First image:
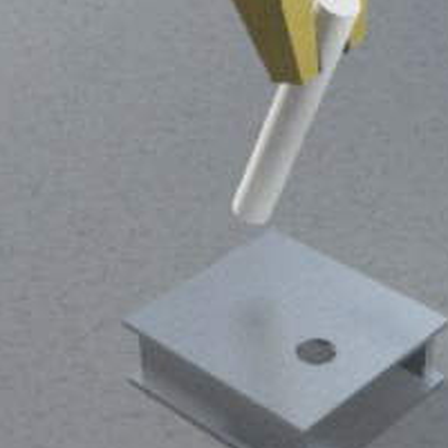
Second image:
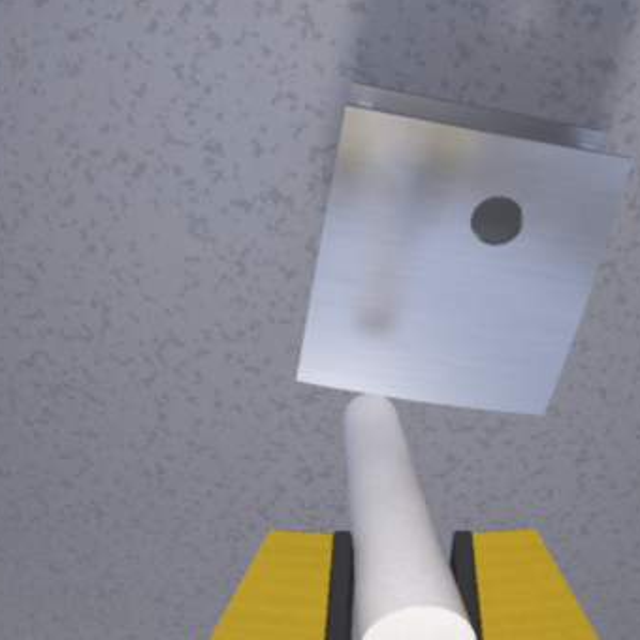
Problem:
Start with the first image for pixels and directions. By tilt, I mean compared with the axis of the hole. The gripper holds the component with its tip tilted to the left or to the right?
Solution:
The tip is tilted to the left.
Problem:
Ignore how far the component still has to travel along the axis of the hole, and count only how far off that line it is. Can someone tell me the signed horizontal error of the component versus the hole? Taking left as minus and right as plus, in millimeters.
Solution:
-16.1 mm
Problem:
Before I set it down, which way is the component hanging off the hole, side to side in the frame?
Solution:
Left
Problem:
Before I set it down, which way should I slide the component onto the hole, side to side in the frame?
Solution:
Right
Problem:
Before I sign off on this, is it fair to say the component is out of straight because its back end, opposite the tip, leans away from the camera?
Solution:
No
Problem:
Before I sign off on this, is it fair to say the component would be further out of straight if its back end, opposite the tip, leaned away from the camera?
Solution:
No
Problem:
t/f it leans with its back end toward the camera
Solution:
true
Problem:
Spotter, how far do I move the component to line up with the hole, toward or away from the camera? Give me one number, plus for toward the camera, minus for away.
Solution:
+39.2 mm
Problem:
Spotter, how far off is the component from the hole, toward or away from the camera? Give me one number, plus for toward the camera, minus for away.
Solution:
-39.2 mm
